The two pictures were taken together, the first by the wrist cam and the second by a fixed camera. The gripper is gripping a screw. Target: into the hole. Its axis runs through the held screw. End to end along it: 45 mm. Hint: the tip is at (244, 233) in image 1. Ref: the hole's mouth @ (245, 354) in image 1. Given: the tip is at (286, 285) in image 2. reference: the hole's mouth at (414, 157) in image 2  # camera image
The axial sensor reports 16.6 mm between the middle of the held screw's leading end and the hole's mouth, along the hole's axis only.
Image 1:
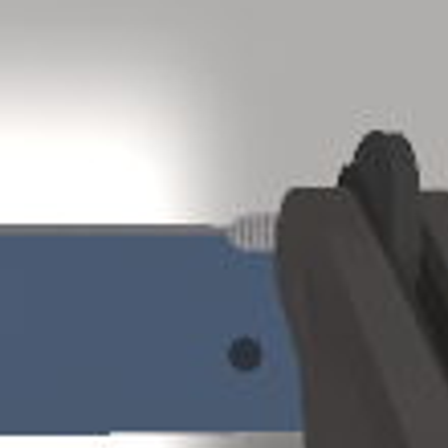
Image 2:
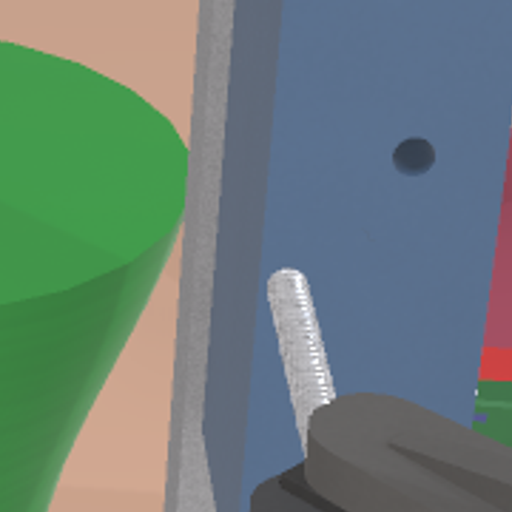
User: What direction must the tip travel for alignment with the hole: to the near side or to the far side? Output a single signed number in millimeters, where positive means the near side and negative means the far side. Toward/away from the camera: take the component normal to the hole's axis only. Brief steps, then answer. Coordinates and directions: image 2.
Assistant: Image 2: tip at (286, 285), hole at (414, 157)
Image 1: tip at (244, 233), hole at (245, 354)
Let g be the gap along the axis, d the offset away from image 2's camera, and s the offset to the right in image 2
s ≈ -15.3 mm
In image 2 it looks 7.6 mm out along the axis: 0.48 g + 0.88 d + 0.05 s = 7.6
In image 1 it looks -2.3 mm out along the axis: 0.31 g - 0.83 d + 0.46 s = -2.3
Solving: g = 16.6 mm, d = 0.5 mm
Answer: 0.5
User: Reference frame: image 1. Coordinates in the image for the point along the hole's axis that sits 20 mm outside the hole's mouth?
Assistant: (300, 364)
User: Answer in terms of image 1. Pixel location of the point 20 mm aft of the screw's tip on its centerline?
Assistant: (305, 228)
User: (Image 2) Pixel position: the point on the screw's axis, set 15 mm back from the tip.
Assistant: (306, 366)
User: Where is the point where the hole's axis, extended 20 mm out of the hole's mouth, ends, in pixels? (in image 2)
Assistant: (446, 254)
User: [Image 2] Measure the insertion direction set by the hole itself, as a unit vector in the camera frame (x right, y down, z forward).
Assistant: [-0.15, -0.51, 0.85]
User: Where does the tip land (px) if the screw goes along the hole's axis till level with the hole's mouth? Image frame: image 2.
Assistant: (267, 203)
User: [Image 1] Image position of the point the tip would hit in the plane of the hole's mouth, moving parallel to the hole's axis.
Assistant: (203, 236)
